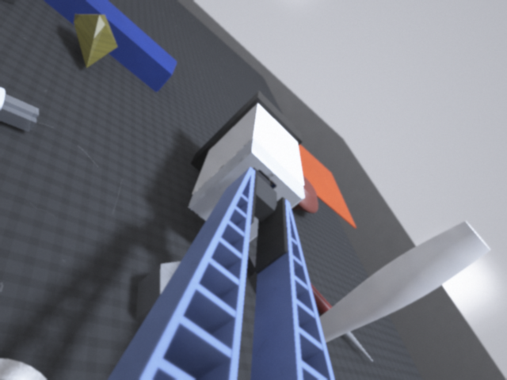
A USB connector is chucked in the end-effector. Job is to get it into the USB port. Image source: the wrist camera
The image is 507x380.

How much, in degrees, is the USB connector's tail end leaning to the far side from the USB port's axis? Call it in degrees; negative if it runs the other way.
0.0
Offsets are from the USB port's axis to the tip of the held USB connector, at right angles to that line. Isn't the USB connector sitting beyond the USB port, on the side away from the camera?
No
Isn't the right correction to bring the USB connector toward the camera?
No
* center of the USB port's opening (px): (264, 181)
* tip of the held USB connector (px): (259, 177)
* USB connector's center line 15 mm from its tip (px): (258, 191)
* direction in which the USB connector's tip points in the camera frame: [0.05, -0.47, 0.88]
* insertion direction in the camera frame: [0.05, -0.47, 0.88]
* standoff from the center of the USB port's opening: 2.0 mm
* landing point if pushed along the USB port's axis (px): (259, 175)
